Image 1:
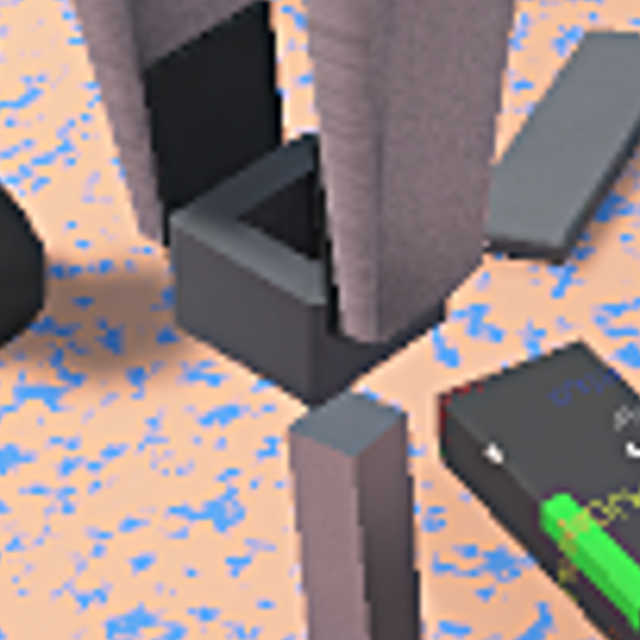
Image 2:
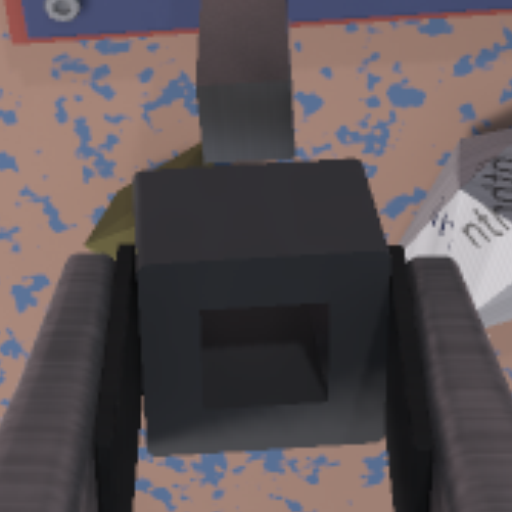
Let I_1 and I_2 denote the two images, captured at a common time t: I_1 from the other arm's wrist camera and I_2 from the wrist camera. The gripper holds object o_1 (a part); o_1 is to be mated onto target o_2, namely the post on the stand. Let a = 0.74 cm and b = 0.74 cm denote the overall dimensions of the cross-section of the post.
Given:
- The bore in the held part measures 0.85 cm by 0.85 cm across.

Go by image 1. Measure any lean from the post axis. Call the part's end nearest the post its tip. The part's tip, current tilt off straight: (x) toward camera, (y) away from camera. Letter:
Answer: y
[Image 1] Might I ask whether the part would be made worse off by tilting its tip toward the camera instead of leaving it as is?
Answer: No
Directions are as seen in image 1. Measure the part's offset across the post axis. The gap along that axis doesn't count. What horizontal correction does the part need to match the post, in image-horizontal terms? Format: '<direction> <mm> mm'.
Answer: right 2.3 mm
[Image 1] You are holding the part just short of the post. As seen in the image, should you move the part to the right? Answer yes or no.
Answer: Yes
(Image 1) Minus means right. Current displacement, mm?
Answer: 2.3 mm
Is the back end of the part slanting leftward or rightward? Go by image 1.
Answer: It slants rightward.
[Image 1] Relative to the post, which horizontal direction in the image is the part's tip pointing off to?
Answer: Left
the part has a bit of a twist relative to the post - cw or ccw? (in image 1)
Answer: cw
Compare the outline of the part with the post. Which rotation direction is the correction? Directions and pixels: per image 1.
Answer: Counterclockwise
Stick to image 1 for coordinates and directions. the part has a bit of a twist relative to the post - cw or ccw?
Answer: cw
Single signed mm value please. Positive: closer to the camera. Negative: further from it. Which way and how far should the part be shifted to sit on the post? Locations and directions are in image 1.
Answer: -2.4
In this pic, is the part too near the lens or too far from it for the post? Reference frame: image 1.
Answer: Too near
